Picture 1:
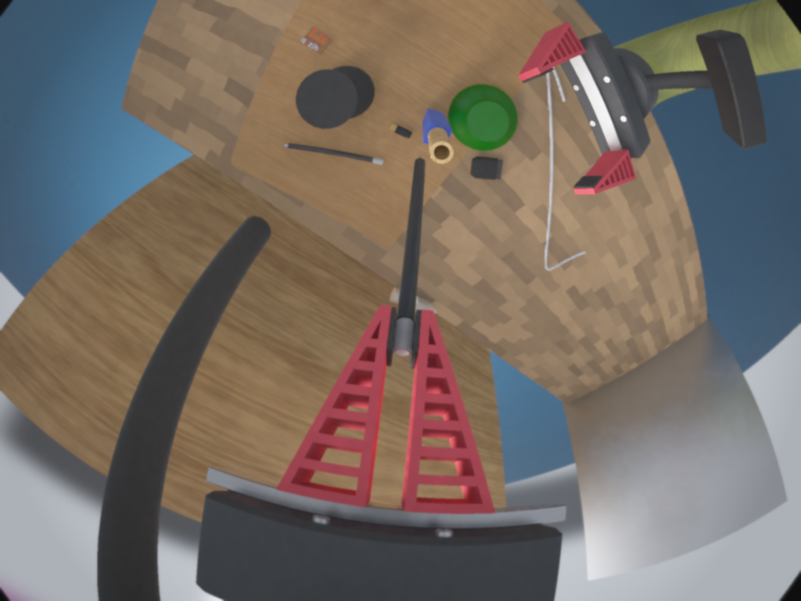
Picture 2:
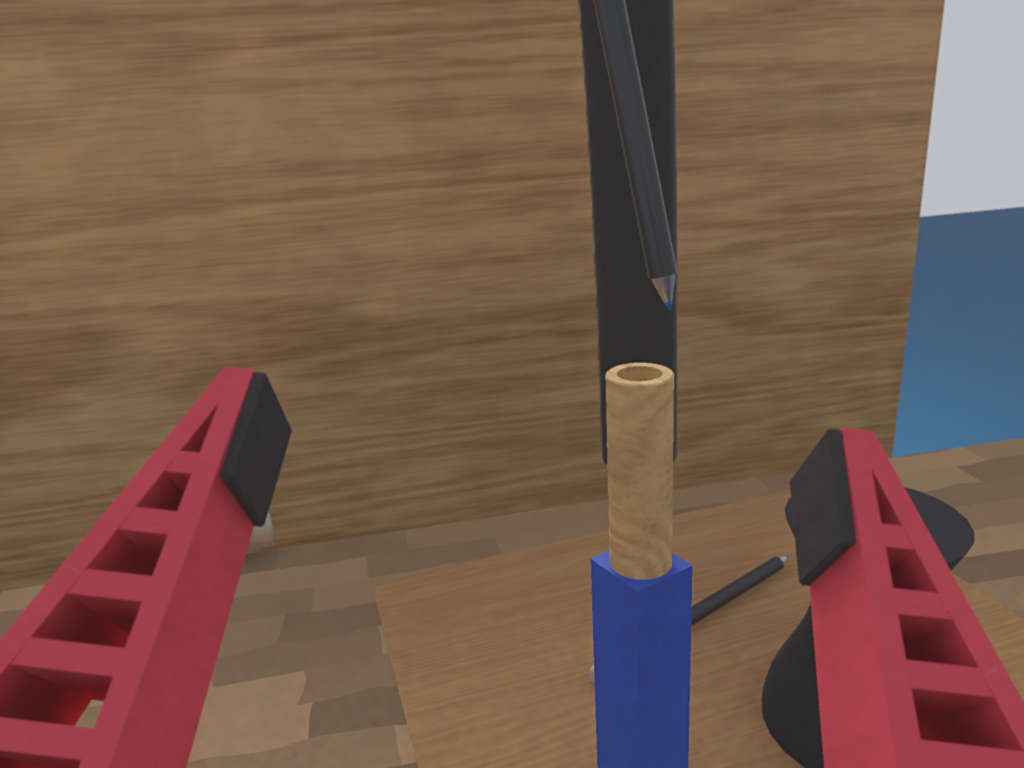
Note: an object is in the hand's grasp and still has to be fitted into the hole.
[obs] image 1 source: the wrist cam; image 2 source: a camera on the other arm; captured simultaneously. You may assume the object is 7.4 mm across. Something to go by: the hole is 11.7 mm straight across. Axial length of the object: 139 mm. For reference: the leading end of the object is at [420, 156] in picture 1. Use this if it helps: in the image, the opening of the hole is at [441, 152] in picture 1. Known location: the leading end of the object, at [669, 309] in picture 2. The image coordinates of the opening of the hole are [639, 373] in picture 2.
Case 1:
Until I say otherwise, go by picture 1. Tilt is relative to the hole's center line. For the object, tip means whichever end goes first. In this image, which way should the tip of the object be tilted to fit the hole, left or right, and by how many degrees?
Left, 4.1 degrees
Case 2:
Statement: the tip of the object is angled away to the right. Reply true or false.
true
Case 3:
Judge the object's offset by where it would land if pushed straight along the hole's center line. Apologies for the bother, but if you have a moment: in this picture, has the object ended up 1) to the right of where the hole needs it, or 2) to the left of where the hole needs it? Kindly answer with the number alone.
2
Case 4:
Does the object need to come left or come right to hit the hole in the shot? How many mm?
Right, 15 mm
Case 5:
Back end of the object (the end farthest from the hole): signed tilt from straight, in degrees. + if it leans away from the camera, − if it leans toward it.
13.5°
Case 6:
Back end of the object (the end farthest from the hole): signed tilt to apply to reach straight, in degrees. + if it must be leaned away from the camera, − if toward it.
-13.5°
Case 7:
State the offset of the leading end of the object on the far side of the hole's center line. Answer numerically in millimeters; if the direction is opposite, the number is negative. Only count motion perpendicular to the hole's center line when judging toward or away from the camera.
-3
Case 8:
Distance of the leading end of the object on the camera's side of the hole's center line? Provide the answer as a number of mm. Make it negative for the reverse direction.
3
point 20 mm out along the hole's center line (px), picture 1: [443, 160]
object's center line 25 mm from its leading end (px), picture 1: [418, 175]
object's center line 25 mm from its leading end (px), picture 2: [651, 214]
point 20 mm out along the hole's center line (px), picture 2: [639, 296]
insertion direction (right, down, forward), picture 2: [0.06, 0.94, 0.34]
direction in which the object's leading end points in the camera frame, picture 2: [0.22, 0.96, 0.16]
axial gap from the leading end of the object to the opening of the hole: 13 mm
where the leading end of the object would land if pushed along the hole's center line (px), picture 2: [669, 357]
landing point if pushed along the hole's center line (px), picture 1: [420, 151]
